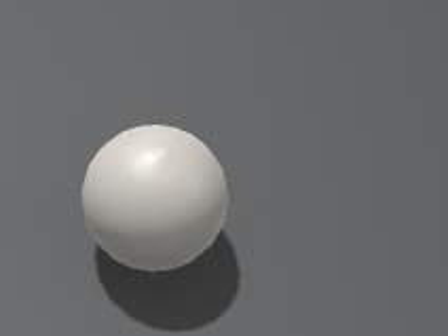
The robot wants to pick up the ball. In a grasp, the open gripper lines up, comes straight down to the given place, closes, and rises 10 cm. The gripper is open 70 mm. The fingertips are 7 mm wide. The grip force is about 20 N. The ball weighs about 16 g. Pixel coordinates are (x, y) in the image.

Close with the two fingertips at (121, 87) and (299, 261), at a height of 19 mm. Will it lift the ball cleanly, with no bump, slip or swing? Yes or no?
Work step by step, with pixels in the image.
Way in: clear.
The fingers overlap it by 12 mm from their tips.
They only catch its edge, so the first finger pushes it aside.
Answer: No
